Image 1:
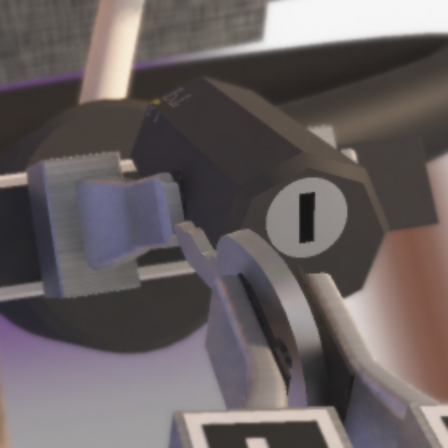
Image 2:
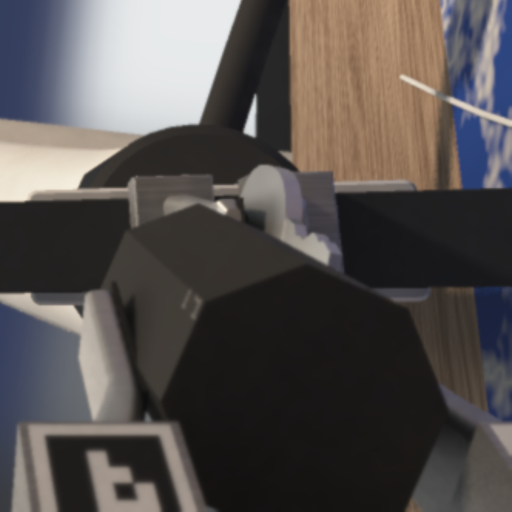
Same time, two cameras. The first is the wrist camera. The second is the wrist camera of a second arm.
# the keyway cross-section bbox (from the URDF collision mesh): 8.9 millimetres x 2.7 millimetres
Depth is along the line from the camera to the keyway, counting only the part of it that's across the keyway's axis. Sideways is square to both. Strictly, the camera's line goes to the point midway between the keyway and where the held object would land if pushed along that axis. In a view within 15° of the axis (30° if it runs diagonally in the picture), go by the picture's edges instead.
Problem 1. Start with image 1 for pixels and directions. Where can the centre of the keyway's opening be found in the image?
(306, 217)

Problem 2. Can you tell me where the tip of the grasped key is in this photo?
(181, 230)

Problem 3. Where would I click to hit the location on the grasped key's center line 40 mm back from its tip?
(306, 360)

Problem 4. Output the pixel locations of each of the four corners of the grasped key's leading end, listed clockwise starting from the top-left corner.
(174, 225), (185, 221), (188, 235), (176, 238)

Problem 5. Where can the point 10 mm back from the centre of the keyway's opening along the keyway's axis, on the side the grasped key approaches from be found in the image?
(336, 243)

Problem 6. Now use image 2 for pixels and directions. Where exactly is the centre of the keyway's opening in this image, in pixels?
(195, 270)

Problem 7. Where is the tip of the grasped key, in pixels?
(334, 261)

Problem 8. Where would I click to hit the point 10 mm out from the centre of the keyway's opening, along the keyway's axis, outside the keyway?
(180, 257)

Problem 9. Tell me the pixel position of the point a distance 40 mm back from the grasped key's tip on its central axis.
(246, 220)

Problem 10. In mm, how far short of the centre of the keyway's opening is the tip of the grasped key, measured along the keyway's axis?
2 mm

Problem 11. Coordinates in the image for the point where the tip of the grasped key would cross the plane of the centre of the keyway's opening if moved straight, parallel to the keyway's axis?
(338, 263)

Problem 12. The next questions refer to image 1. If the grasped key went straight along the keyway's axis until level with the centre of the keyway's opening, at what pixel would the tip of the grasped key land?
(177, 226)

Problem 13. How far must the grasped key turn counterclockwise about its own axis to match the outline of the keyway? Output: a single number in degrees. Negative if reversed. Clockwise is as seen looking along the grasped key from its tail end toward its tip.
-10

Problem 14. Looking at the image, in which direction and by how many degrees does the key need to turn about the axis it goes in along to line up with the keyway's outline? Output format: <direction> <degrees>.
clockwise 10

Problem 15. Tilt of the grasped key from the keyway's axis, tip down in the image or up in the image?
down

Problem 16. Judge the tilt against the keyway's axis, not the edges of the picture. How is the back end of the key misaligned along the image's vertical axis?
Tilted up

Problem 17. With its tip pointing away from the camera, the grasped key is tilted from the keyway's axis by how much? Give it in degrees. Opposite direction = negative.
-2

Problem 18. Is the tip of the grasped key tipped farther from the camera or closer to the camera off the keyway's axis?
closer

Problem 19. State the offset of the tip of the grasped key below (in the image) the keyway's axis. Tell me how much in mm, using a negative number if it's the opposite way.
16

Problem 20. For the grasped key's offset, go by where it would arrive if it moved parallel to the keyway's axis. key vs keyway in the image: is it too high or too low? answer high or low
low

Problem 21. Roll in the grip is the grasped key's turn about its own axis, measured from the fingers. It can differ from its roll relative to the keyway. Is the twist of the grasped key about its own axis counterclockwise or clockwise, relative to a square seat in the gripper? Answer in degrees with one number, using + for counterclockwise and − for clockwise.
14

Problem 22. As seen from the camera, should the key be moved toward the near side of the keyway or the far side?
far

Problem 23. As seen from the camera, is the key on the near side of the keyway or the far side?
near

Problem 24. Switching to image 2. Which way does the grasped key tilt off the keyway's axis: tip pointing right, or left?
right

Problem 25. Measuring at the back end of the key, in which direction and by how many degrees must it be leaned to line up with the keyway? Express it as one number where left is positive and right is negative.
-2°
